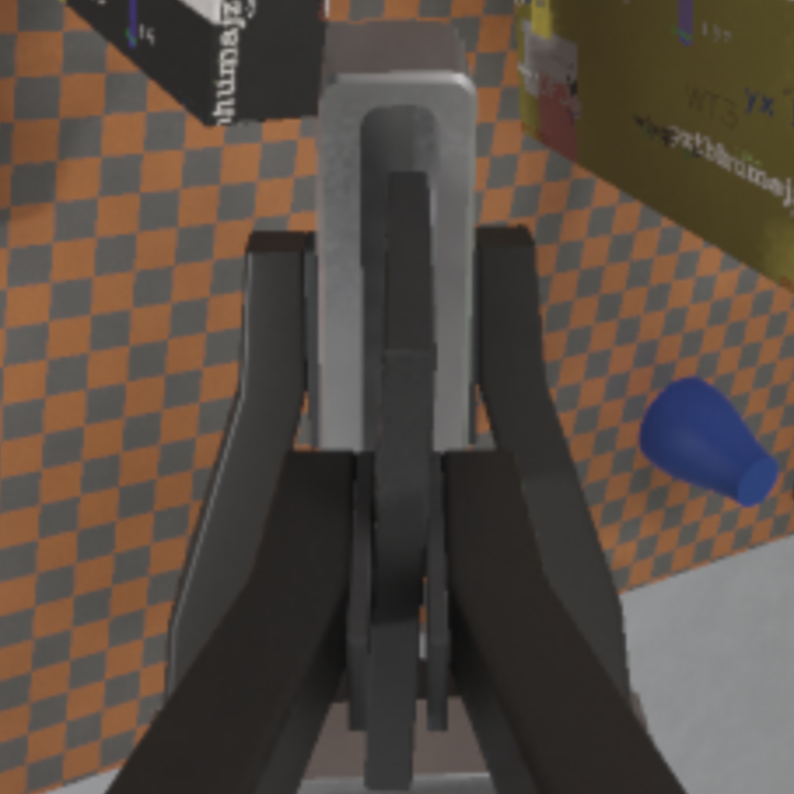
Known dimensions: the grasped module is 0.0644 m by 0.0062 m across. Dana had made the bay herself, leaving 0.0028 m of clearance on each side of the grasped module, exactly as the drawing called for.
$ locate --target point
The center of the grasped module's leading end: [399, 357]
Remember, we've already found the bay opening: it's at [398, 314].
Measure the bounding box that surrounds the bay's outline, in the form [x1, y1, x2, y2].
[360, 105, 439, 502]
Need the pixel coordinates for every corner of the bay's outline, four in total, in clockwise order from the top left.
[360, 106], [439, 105], [432, 501], [362, 502]
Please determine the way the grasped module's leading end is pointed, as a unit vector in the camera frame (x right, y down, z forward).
[0.00, -0.33, 0.94]
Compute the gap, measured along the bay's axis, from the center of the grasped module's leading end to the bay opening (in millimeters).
0 mm
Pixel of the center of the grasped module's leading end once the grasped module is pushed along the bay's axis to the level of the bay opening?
[399, 356]
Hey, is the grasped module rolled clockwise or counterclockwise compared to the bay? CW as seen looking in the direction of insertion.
Clockwise
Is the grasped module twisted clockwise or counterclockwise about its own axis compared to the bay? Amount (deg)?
Clockwise, 2 deg
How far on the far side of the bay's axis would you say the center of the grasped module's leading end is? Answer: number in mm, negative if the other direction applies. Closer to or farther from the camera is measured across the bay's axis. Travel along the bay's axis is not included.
7
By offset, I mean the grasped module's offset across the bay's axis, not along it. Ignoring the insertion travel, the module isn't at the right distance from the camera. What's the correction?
Bring it closer to the camera.
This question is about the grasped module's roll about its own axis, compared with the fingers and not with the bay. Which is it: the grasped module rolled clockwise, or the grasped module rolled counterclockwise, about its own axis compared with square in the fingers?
Clockwise
